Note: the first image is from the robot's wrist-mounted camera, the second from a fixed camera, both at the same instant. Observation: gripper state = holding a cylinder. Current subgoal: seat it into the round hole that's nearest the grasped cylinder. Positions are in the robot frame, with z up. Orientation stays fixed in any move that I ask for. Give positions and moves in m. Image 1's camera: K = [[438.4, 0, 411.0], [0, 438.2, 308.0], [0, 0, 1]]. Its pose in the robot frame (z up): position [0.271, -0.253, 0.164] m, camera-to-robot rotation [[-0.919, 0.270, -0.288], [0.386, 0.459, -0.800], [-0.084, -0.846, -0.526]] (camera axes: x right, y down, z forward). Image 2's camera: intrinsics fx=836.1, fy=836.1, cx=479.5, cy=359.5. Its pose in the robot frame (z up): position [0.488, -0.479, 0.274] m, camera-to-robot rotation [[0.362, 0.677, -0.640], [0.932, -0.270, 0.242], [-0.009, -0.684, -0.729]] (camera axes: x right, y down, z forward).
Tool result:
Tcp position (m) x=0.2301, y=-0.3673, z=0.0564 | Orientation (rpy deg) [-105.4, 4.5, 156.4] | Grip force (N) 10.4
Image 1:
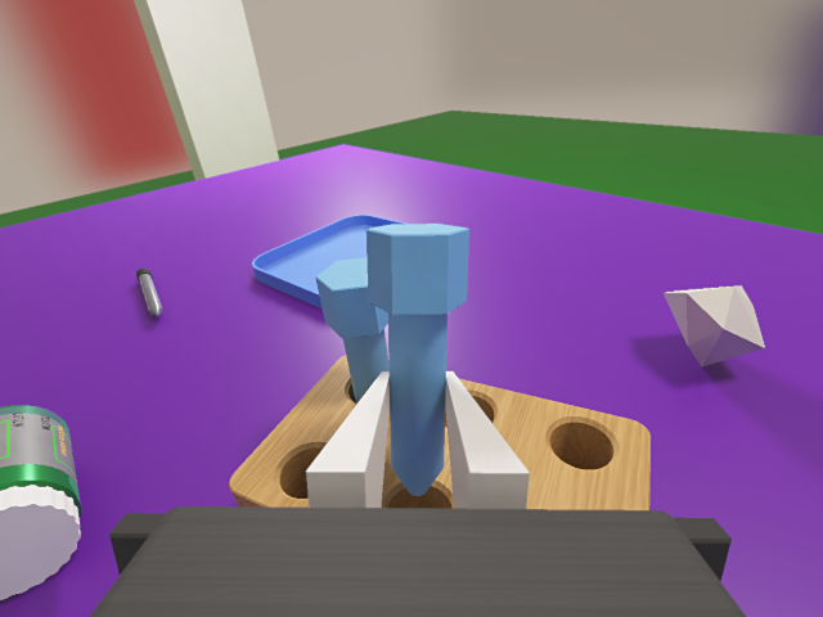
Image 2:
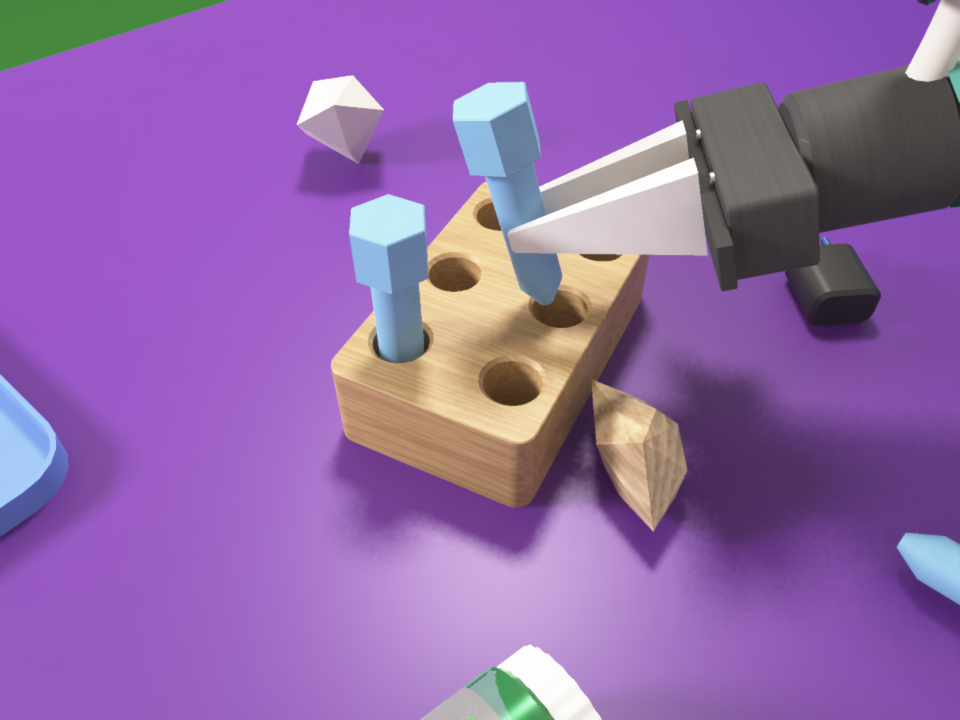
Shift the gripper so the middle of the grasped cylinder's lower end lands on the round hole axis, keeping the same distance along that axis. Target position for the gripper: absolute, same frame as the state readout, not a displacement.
x=0.2324, y=-0.3614, z=0.0564

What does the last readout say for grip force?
10.4 N

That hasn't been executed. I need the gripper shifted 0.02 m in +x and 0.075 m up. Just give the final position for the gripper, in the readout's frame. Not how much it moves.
x=0.2501, y=-0.3673, z=0.1314
